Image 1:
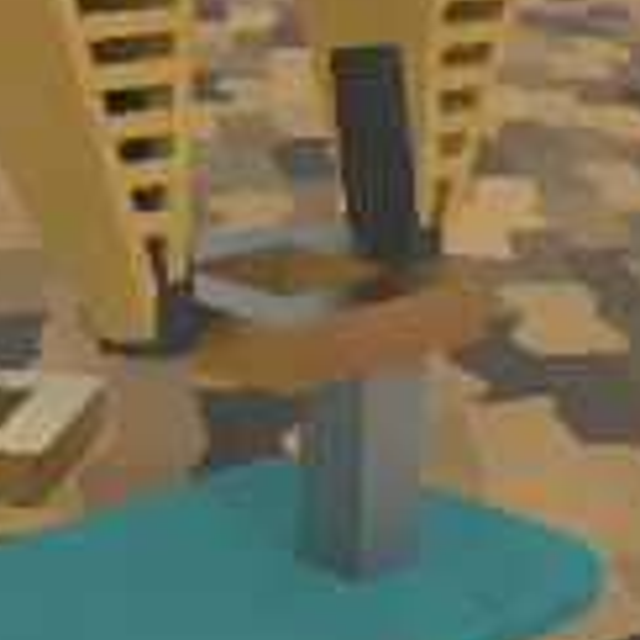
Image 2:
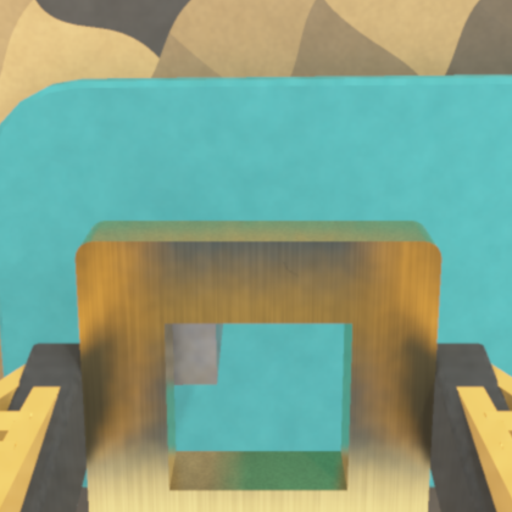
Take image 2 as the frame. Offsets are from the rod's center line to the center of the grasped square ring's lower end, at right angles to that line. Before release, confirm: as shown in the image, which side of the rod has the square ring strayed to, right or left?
Right

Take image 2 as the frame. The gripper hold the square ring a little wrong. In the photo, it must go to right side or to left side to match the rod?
Left side

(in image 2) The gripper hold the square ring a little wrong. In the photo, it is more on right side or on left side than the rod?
Right side

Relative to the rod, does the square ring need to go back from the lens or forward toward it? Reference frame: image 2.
Forward toward the lens, 2 mm.

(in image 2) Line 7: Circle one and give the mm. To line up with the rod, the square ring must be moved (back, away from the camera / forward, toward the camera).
Forward, toward the camera, 2 mm
